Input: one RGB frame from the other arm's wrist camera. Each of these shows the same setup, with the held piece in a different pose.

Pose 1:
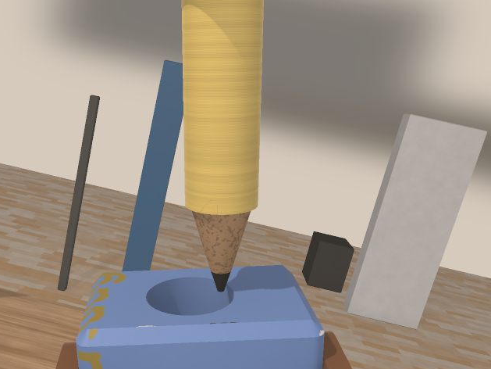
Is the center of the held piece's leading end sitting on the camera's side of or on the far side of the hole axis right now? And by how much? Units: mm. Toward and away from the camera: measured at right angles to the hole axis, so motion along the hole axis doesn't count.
Far side, 1.5 mm
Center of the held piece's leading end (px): (220, 290)
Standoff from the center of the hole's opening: 0.2 mm

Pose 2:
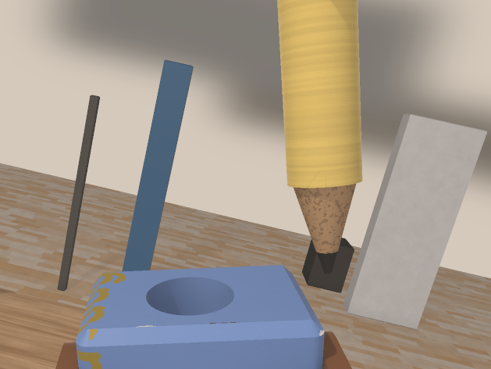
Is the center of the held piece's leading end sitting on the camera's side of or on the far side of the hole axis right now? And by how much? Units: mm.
Far side, 4.8 mm
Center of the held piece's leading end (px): (327, 272)
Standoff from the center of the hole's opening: 3.6 mm

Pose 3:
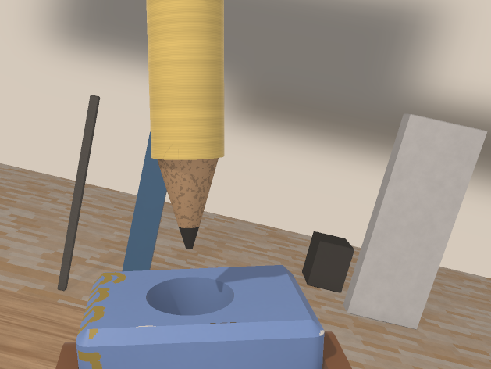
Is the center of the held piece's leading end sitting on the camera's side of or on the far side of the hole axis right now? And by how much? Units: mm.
Far side, 2.0 mm
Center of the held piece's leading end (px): (189, 248)
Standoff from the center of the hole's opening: 9.5 mm

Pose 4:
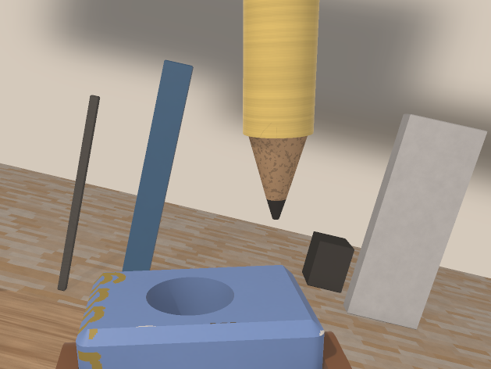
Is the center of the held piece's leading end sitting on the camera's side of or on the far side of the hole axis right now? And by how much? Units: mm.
Far side, 12.6 mm
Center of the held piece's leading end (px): (275, 218)
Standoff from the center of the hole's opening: 12.4 mm

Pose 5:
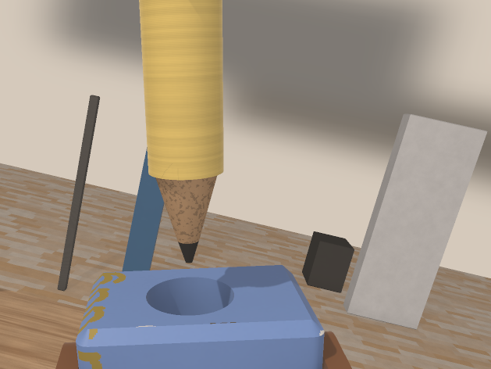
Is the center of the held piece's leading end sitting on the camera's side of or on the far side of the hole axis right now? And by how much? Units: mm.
0.0 mm
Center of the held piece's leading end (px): (189, 261)
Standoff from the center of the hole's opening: 7.3 mm

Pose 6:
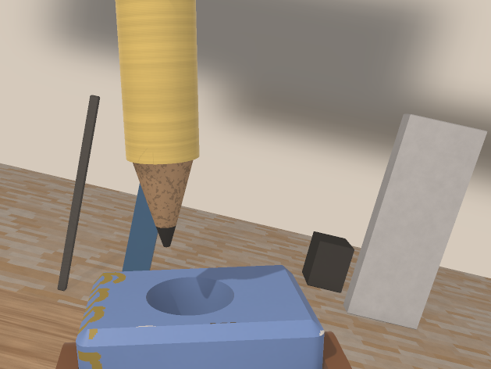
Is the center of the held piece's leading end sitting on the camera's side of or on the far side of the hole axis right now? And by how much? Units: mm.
Far side, 3.4 mm
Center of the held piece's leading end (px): (166, 246)
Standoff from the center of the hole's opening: 9.6 mm

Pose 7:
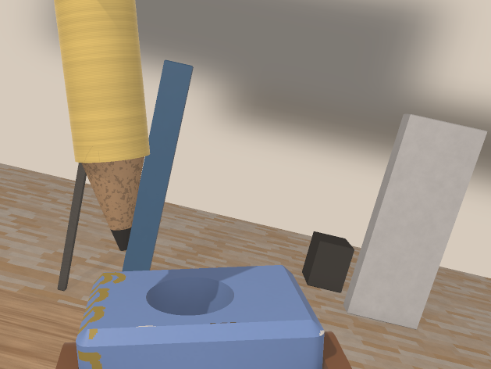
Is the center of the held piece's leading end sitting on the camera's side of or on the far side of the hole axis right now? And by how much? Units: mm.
Far side, 0.9 mm
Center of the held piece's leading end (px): (123, 249)
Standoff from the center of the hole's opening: 10.3 mm

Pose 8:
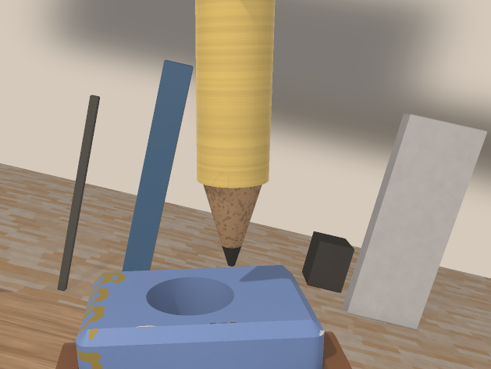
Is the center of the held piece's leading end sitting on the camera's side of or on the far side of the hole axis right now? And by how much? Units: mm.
Far side, 5.1 mm
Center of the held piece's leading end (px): (231, 265)
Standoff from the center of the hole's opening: 4.4 mm
